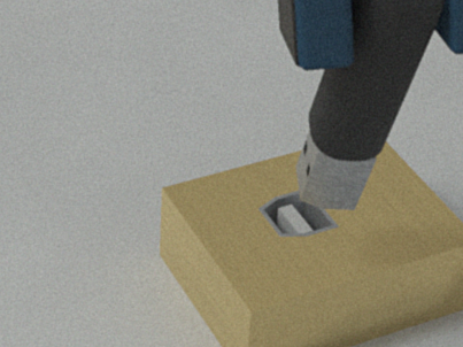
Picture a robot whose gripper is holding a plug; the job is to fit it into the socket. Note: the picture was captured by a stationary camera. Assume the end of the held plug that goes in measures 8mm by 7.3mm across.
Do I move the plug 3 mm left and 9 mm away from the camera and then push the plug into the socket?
No. Swing the plug's top 9 deg left and 14 deg away from the camera, pivoting on its bottom. Twist it 21 deg counterclockwise, as seen from its top. Then make that move, and push it straight in.
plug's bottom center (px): (324, 185)
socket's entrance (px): (296, 215)
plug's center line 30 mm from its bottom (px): (381, 40)
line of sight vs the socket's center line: 50 deg
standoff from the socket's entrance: 13 mm
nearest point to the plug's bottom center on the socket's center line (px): (303, 145)
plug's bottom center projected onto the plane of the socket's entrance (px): (315, 256)
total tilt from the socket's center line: 17 deg
